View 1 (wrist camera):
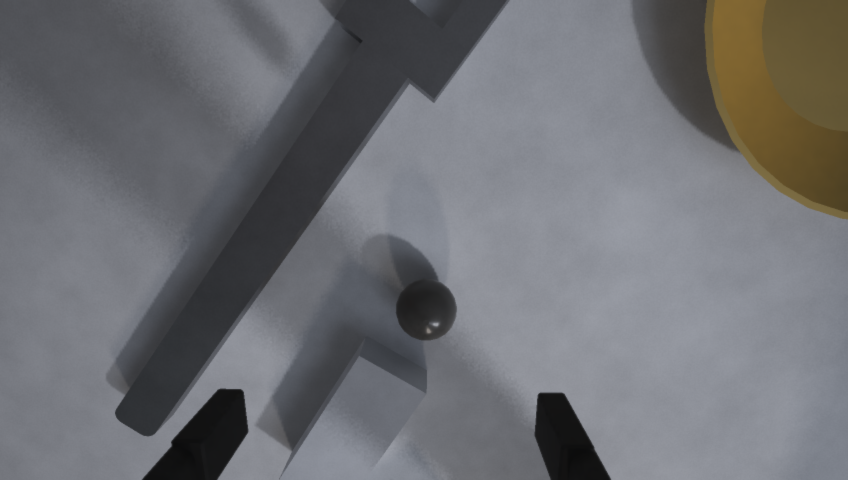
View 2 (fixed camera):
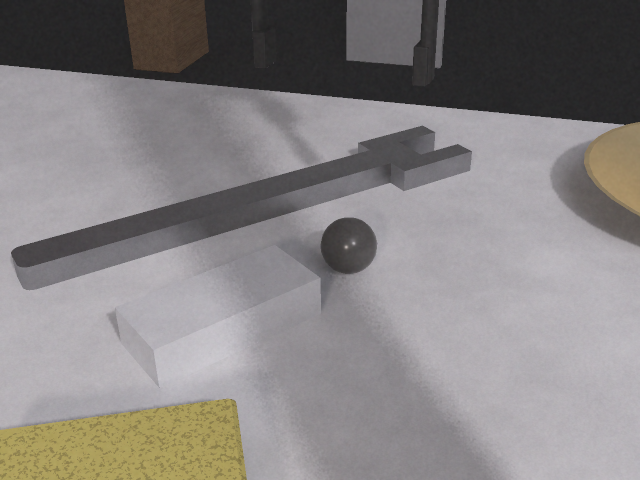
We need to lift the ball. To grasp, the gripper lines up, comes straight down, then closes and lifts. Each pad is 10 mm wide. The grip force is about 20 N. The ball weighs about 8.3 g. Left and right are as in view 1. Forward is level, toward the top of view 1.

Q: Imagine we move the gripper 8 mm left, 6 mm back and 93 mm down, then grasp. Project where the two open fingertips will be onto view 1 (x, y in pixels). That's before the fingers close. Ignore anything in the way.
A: (321, 297) and (468, 298)

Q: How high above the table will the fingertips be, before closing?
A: 12 mm

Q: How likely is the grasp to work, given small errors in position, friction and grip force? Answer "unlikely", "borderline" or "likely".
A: likely

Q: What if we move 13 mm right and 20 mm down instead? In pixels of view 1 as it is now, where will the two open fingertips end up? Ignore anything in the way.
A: (319, 367) and (559, 369)

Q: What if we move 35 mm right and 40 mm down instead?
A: (396, 337) and (603, 339)

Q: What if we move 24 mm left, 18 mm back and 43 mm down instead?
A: (242, 375) and (435, 378)

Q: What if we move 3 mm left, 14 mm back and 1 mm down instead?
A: (243, 456) and (520, 460)

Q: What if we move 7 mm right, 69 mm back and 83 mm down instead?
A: (352, 421) and (496, 423)

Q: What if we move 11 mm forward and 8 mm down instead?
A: (256, 357) and (530, 359)

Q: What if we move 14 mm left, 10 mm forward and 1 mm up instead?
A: (184, 377) and (480, 380)

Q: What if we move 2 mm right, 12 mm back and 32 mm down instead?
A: (301, 380) and (514, 382)
